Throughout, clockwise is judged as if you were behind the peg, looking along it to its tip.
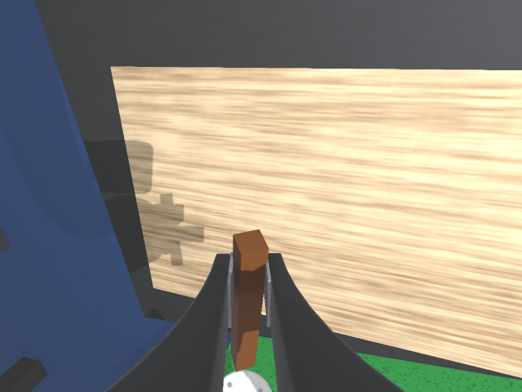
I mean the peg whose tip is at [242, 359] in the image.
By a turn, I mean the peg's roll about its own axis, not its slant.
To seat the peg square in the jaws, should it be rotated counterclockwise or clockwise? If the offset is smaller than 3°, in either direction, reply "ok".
clockwise
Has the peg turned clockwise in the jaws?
no
